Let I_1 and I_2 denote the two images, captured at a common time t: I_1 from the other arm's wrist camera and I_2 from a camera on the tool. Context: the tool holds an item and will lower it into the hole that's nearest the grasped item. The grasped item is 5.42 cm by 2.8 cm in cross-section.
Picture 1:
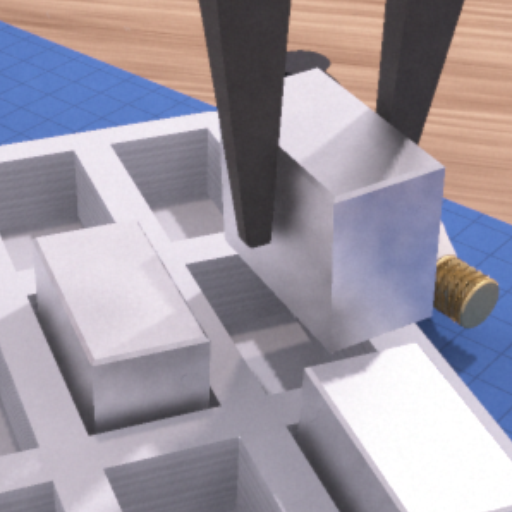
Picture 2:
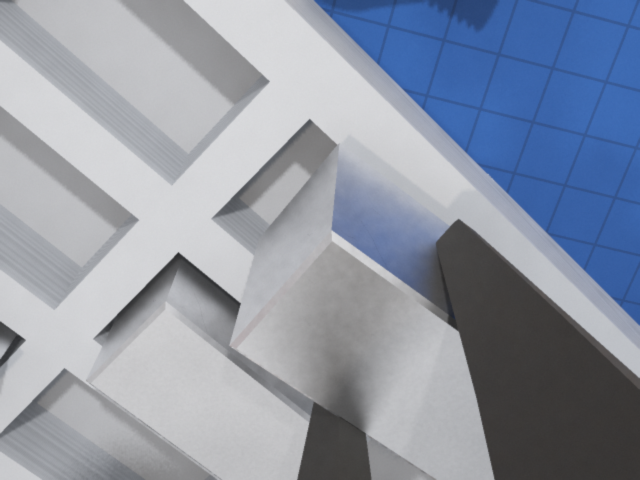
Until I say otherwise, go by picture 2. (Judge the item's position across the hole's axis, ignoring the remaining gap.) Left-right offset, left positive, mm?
-9.7 mm
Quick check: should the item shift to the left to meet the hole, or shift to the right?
It should shift to the left.
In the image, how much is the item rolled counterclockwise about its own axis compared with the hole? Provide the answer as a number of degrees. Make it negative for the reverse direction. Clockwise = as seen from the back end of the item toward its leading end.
+6
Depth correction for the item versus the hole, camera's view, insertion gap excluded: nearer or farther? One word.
farther
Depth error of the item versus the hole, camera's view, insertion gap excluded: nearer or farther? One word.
nearer
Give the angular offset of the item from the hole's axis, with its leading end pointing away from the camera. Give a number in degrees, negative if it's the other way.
-2
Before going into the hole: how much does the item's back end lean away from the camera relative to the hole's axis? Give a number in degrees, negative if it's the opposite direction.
+2
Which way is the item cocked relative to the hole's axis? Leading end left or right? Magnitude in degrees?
right, 3°
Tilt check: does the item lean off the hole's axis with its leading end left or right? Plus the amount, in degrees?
right, 3°
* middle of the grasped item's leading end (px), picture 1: (323, 279)
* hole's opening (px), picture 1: (282, 313)
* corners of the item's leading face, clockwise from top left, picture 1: (229, 243), (316, 215), (425, 318), (331, 353)
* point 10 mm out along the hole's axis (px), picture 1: (284, 281)
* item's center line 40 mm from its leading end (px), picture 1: (325, 137)
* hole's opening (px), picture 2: (352, 253)
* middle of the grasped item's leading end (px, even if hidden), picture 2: (397, 262)
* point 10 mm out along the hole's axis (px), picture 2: (354, 272)
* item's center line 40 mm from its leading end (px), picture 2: (405, 372)
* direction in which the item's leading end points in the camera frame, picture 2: [0.05, -0.45, 0.89]
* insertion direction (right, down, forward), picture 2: [0.00, -0.40, 0.91]
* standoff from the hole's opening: 11.5 mm
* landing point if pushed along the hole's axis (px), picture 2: (393, 241)
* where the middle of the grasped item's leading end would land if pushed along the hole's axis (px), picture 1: (320, 316)
